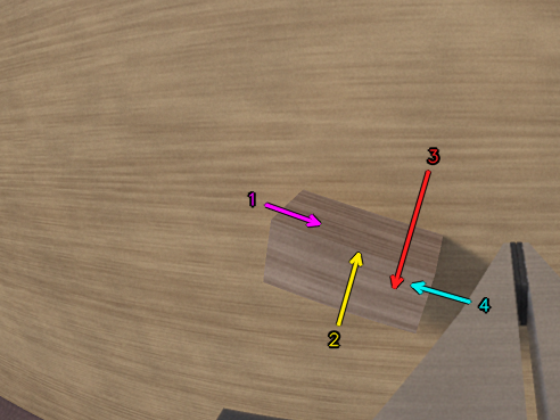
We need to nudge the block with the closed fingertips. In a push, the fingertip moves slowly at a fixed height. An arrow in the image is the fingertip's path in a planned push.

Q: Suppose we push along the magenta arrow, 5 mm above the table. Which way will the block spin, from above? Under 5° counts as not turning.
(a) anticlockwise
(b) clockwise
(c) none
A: c
